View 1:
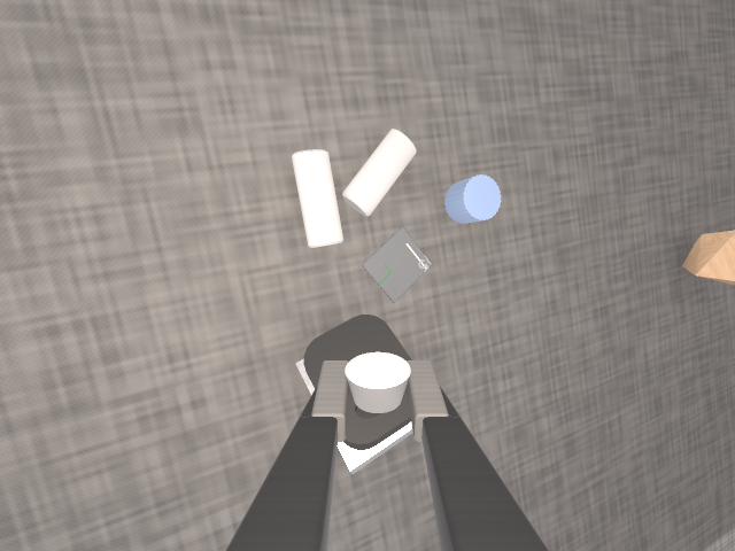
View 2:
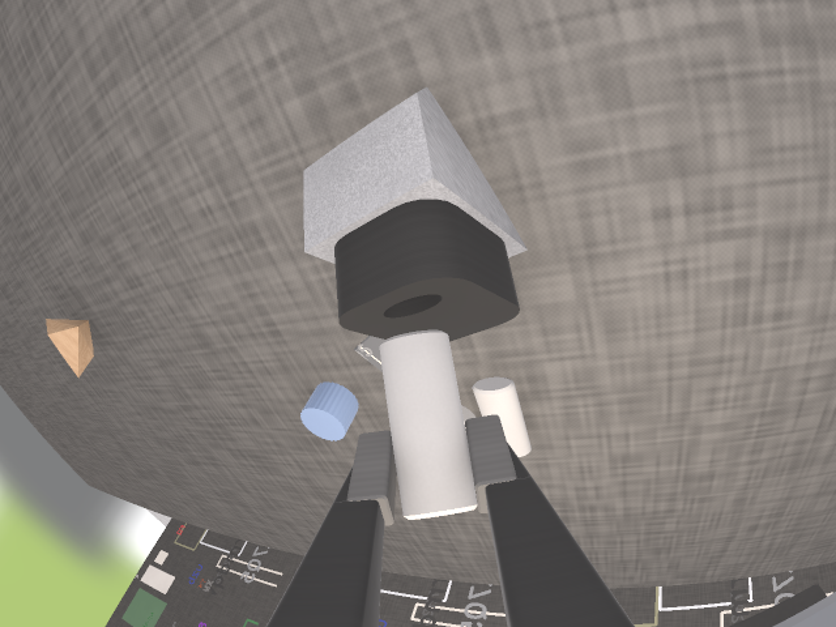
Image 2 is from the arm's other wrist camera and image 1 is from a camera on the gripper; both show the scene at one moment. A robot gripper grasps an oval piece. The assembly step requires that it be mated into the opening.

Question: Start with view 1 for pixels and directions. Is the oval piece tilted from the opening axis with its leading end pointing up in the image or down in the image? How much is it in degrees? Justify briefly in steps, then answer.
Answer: Leading end at (377, 399)
30 mm back along its center line: (377, 382)
If it were straight, that would be at (380, 378)
The difference has a component of 3.7 px down in the image
At about 3.22 px/mm, that's 3.7 / 3.22 = 1.1 mm
Its back end leans asin(1.1 / 30) = 2° that way, so its leading end points up in the image
Answer: 2° up
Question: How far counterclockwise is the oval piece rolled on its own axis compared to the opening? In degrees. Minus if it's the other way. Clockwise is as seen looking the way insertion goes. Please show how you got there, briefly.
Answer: Across its leading end, its midline runs from (357, 399) to (397, 399)
Matched to the opening, that would run from (360, 410) to (394, 389)
So it's rolled about 31° clockwise
Answer: -31
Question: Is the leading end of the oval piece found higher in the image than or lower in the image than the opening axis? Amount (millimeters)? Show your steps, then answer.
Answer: Leading end at (377, 399), opening at (375, 401)
Gap along the axis ≈ 9.0 mm
Pushed straight in, it lands at (377, 404)
Its miss has a component of 3.4 px down in the image
Scale that way ≈ 2.54 px/mm
Offset = 3.4 / 2.54 = 1.3 mm
Answer: 1.3 mm lower
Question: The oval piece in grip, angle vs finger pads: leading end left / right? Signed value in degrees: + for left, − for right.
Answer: -2
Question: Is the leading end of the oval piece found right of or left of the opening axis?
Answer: Right
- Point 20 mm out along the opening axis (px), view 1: (376, 389)
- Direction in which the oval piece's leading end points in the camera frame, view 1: [0.03, 0.50, 0.87]
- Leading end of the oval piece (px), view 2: (413, 337)
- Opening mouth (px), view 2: (412, 306)
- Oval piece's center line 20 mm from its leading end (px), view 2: (425, 412)
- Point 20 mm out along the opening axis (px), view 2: (422, 379)
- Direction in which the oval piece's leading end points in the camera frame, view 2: [-0.15, -0.91, 0.38]
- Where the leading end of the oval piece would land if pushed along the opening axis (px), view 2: (408, 305)
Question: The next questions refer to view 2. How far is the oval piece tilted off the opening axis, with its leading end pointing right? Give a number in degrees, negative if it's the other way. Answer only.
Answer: -1
